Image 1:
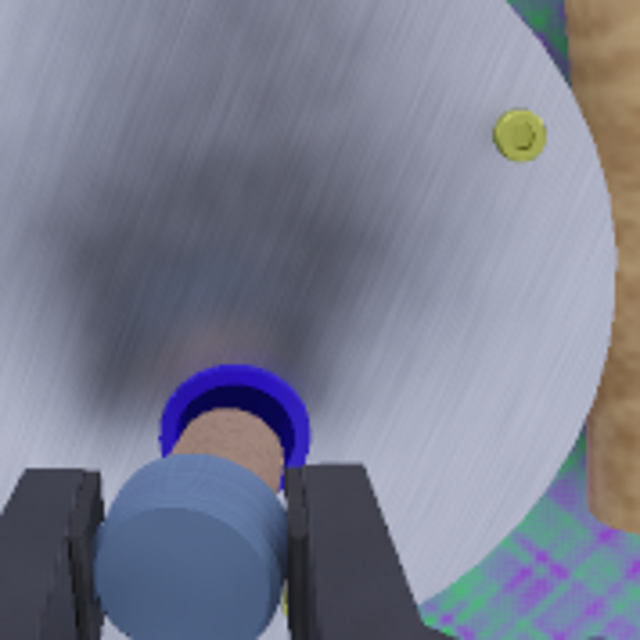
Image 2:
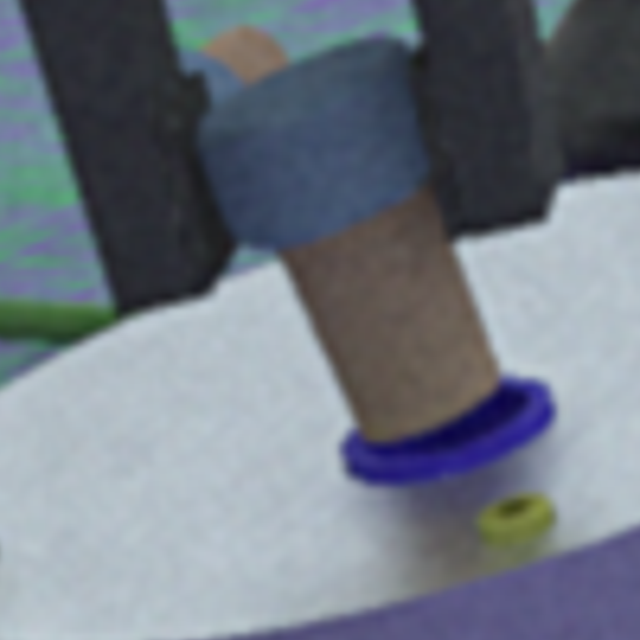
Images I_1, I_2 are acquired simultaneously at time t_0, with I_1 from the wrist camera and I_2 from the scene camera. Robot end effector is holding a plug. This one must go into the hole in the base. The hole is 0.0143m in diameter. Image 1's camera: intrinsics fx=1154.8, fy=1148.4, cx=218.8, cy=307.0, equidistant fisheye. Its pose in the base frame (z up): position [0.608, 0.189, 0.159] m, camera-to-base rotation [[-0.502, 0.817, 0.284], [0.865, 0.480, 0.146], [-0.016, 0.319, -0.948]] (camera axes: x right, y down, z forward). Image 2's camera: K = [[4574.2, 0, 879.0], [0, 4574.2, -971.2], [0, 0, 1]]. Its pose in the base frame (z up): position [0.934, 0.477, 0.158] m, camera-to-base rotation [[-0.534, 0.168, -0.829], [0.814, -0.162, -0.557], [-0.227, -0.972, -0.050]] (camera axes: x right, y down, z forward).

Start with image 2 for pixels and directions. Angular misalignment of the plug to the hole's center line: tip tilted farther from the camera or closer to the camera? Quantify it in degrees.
Closer, 2°
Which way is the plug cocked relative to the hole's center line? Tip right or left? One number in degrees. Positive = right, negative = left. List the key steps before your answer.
Tip at (431, 403)
20 mm back along its center line: (339, 180)
If it were straight, that would be at (375, 170)
The difference has a component of 37.2 px left
At about 12.36 px/mm, that's 37.2 / 12.36 = 3.0 mm
Its back end leans asin(3.0 / 20) = 9° that way, so its tip points right
Answer: 9
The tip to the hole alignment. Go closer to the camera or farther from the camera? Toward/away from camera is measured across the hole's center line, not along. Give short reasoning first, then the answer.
Image 2: tip at (431, 403), hole at (445, 420)
Image 1: tip at (230, 457), hole at (234, 439)
Let g be the gap along the axis, d the offset away from image 2's camera, and s the offset to the right in image 2
s ≈ -0.8 mm
In image 2 it looks 1.6 mm out along the axis: 0.95 g + 0.31 d = 1.6
In image 1 it looks 2.1 mm out along the axis: 0.43 g - 0.88 d - 0.21 s = 2.1
Solving: g = 2.1 mm, d = -1.2 mm
Answer: Farther
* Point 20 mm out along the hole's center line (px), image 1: (234, 521)
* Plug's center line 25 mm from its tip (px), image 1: (188, 564)
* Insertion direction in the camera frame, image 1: [0.02, -0.32, 0.95]
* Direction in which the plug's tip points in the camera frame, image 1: [0.17, -0.31, 0.94]
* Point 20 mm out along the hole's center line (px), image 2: (389, 188)
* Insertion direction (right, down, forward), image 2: [0.23, 0.97, 0.05]
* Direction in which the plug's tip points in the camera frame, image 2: [0.38, 0.93, 0.03]
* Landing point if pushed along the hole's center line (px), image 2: (437, 428)
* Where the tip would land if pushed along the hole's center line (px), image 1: (230, 449)
